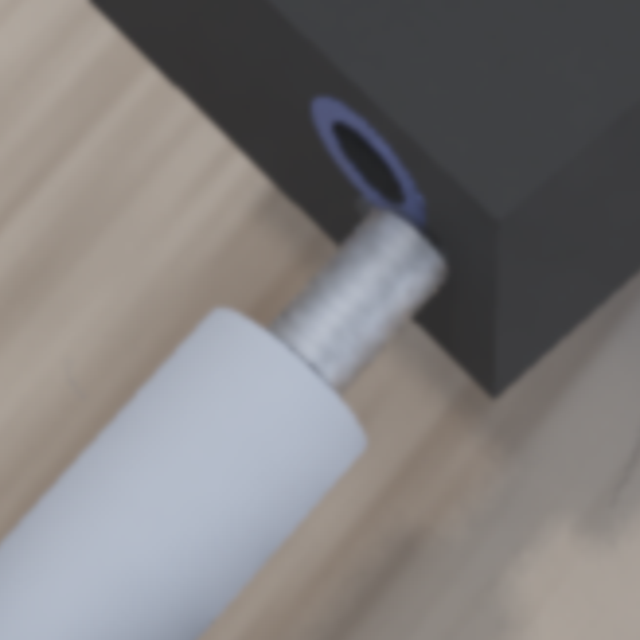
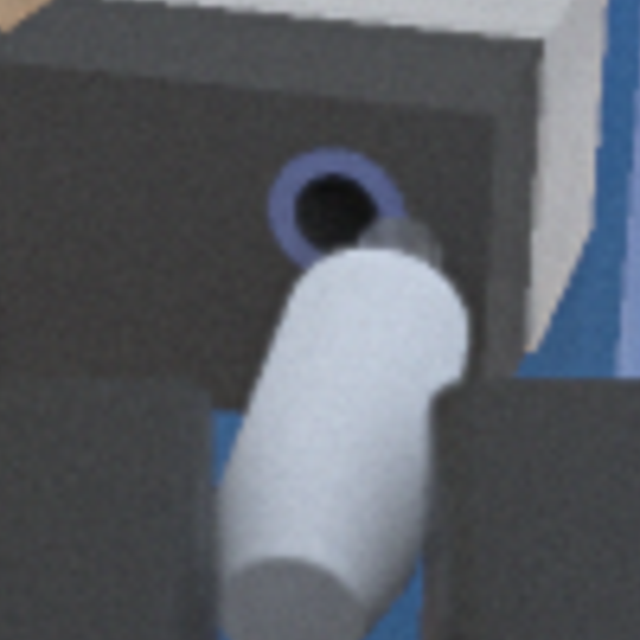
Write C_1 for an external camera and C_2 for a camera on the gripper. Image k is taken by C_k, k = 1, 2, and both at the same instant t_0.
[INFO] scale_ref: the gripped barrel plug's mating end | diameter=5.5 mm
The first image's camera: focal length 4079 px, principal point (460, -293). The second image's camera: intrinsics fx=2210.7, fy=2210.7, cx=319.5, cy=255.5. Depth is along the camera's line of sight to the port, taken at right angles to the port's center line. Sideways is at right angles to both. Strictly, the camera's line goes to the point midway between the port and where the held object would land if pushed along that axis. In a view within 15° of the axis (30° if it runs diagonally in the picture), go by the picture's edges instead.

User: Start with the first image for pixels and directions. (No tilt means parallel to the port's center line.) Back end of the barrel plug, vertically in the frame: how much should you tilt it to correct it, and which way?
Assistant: 7°, up
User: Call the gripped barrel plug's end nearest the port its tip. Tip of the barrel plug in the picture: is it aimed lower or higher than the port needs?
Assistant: higher
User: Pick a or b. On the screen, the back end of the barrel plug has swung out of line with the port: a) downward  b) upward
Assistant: a
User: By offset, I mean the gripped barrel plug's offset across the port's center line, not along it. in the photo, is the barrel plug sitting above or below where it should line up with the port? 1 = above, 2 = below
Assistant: 2
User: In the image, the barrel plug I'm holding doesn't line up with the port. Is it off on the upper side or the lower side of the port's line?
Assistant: lower
